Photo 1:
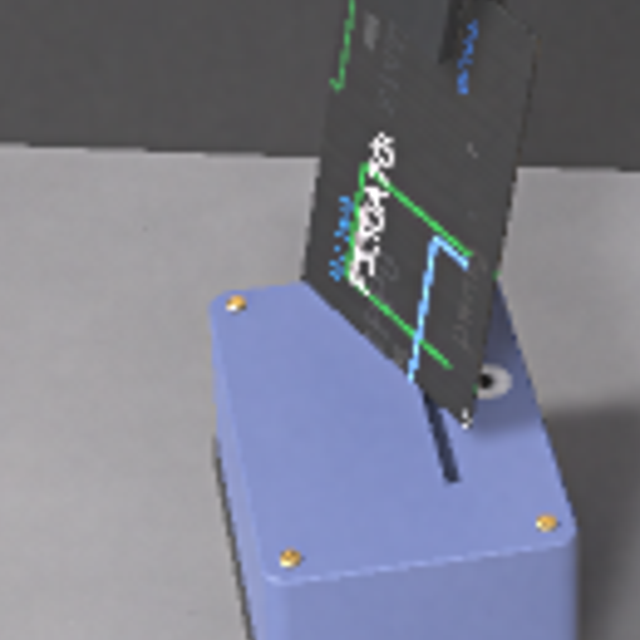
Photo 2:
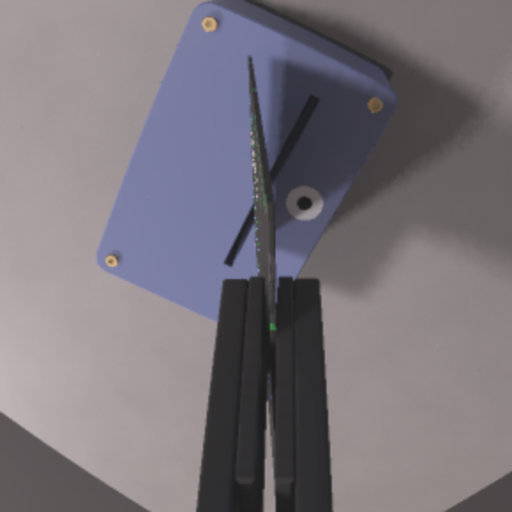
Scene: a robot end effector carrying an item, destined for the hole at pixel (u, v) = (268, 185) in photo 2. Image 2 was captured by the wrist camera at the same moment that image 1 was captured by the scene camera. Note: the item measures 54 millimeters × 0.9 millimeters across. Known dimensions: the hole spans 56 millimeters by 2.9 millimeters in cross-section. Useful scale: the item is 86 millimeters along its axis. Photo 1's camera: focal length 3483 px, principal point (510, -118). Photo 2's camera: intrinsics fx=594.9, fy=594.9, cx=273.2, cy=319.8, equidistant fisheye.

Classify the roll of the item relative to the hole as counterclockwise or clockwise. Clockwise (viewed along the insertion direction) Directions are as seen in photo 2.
Counterclockwise
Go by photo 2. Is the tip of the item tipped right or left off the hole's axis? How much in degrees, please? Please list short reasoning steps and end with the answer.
Tip at (253, 156)
50 mm back along its center line: (262, 251)
If it were straight, that would be at (220, 237)
The difference has a component of 45.0 px right
At about 5.4 px/mm, that's 45.0 / 5.4 = 8.3 mm
Its tail end leans asin(8.3 / 50) = 10° that way, so its tip points left
Final answer: 10° left
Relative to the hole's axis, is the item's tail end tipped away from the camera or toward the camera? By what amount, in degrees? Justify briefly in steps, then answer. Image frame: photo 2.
Tip at (253, 156)
50 mm back along its center line: (262, 251)
If it were straight, that would be at (220, 237)
The difference has a component of 1.8 px away from the camera
At about 4.81 px/mm, that's 1.8 / 4.81 = 0.4 mm
Its tail end leans asin(0.4 / 50) = 0° that way
Final answer: 0°
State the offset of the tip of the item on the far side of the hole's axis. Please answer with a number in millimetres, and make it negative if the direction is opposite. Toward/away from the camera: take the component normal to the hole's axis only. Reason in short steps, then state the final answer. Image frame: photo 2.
Photo 2: tip at (253, 156), hole at (268, 185)
Photo 1: tip at (383, 353), hole at (427, 389)
Let g be the gap along the axis, d the offset away from photo 2's camera, and s the offset to the right in photo 2
s ≈ -6.3 mm
In photo 2 it looks -6.2 mm out along the axis: 0.36 g + 0.93 d + 0.05 s = -6.2
In photo 1 it looks 7.1 mm out along the axis: 0.78 g - 0.6 d + 0.17 s = 7.1
Solving: g = 4.3 mm, d = -8.0 mm
Final answer: -8.0
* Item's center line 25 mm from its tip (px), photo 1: (401, 245)
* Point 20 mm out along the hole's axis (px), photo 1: (425, 305)
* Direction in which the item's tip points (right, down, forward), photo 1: [-0.15, 0.87, 0.46]
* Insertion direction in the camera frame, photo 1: [0.01, 0.86, 0.51]
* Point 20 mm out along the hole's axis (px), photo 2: (260, 213)
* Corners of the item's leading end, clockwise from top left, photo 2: (248, 60), (251, 60), (258, 242), (255, 242)
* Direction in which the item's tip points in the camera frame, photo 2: [-0.06, -0.59, 0.80]
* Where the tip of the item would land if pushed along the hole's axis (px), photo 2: (255, 151)
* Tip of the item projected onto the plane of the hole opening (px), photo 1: (384, 371)
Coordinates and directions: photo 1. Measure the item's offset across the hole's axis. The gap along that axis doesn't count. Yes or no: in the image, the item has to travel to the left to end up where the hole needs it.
No
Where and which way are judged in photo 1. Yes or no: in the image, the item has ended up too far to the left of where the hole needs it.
Yes
